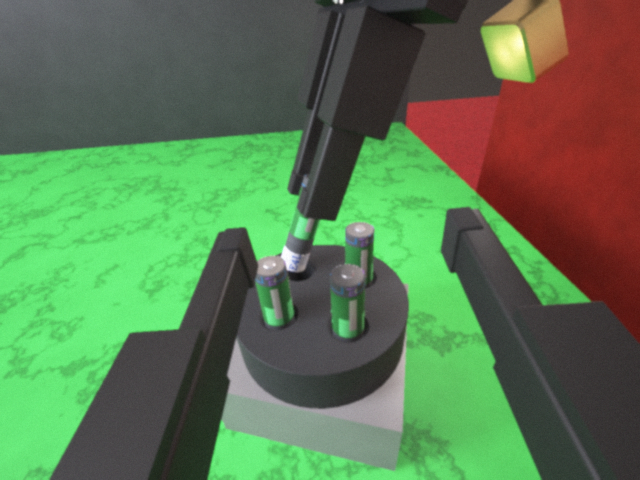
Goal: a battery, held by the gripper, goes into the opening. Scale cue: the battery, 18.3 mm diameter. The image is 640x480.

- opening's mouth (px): [299, 269]

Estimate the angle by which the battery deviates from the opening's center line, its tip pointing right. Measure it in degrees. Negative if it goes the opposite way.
-21

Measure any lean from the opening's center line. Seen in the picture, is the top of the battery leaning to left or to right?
right

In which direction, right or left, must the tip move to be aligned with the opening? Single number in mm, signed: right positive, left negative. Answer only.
4

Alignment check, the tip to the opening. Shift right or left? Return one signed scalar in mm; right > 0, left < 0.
4
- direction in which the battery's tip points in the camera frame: [-0.29, 0.85, 0.45]

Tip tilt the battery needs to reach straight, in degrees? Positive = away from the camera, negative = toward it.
+5°

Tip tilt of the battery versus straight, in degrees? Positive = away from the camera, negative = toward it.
-5°
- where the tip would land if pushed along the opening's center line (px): [293, 269]
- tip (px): [292, 264]
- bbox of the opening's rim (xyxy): [284, 260, 313, 279]
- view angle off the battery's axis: 58 degrees
